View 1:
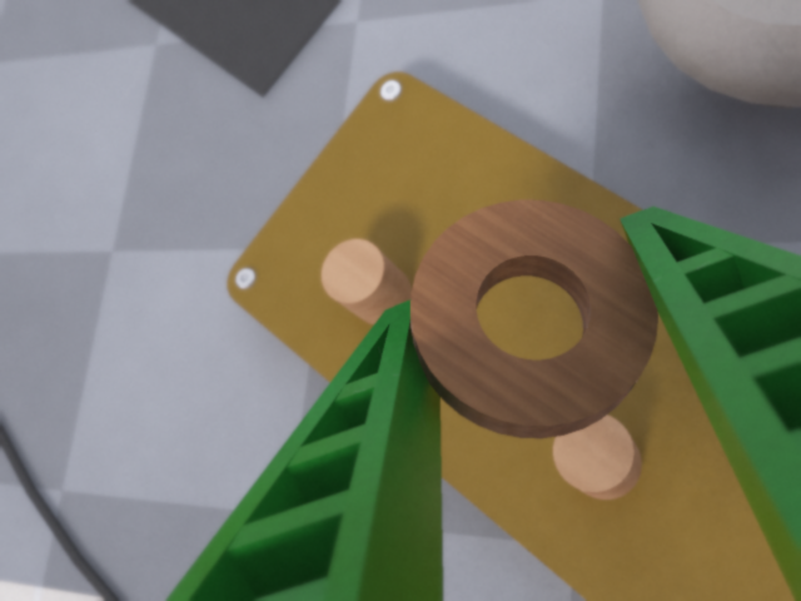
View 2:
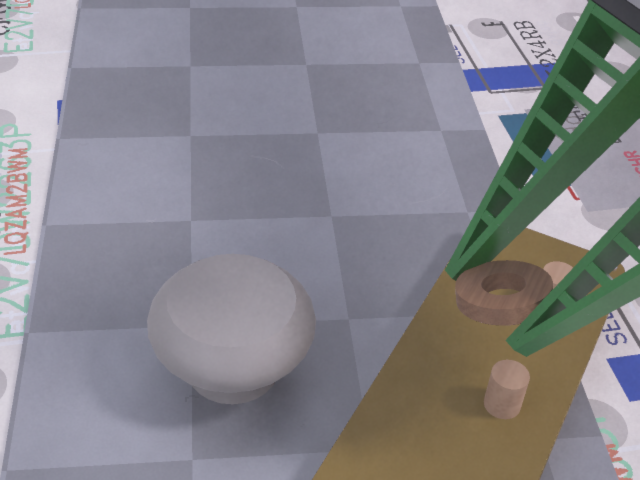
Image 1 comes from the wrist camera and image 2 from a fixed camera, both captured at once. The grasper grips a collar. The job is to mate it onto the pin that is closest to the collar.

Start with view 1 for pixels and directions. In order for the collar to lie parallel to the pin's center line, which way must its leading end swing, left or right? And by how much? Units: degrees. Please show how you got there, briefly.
Leading end at (528, 324)
10 mm back along its center line: (537, 290)
If it were straight, that would be at (510, 301)
The difference has a component of 26.7 px right
At about 9.04 px/mm, that's 26.7 / 9.04 = 3.0 mm
Its rear end leans asin(3.0 / 10) = 17° that way, so its leading end points left
=> Right, 17°
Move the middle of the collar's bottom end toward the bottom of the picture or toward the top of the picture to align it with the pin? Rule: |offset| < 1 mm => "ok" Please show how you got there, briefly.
Leading end at (528, 324), pin at (592, 451)
Gap along the axis ≈ 39.0 mm
Pushed straight on, it lands at (576, 387)
Its miss has a component of 64.7 px toward the top of the picture
Scale that way ≈ 6.25 px/mm
Offset = 64.7 / 6.25 = 10.4 mm
=> Down
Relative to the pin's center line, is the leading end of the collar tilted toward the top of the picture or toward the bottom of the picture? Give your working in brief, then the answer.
Leading end at (528, 324)
10 mm back along its center line: (537, 290)
If it were straight, that would be at (510, 301)
The difference has a component of 9.5 px toward the top of the picture
At about 8.66 px/mm, that's 9.5 / 8.66 = 1.1 mm
Its rear end leans asin(1.1 / 10) = 6° that way, so its leading end points toward the bottom of the picture
=> Down
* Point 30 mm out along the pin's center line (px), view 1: (561, 421)
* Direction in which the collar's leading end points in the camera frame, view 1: [0.04, 0.41, 0.91]
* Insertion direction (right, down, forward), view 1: [0.33, 0.29, 0.90]
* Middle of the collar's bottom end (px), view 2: (504, 300)
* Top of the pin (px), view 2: (510, 374)
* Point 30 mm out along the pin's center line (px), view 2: (528, 311)
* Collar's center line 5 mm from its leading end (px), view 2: (503, 285)
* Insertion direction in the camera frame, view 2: [-0.05, 0.73, 0.68]
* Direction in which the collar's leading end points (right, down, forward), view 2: [0.12, 0.88, 0.45]
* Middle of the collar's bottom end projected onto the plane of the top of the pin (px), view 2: (482, 383)
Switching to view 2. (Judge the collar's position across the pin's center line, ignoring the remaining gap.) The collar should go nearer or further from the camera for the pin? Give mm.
Further, 7.1 mm.
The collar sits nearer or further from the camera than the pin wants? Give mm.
Nearer, 7.1 mm.
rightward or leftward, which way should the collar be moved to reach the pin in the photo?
rightward
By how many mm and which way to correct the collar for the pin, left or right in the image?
7.8 mm right
